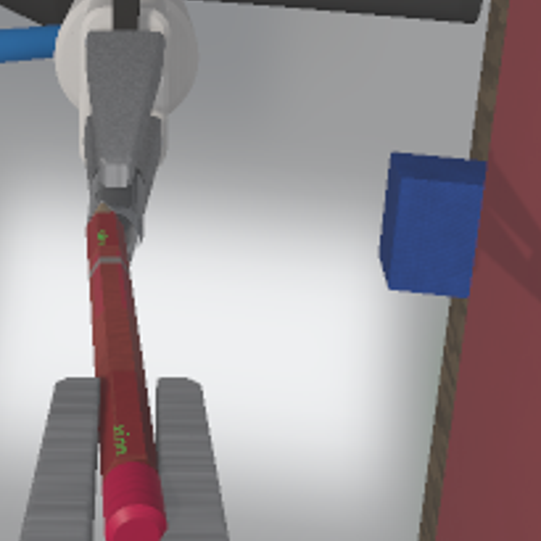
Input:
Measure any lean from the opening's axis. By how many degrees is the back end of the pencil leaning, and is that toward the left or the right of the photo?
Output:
5°, toward the right.

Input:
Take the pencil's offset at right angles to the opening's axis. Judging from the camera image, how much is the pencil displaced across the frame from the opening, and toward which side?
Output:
3 mm toward the left

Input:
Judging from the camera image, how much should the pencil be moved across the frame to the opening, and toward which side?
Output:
3 mm toward the right

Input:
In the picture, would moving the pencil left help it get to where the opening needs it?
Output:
No

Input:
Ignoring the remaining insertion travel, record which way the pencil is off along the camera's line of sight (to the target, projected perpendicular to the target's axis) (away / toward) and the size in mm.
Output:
Toward, 8 mm
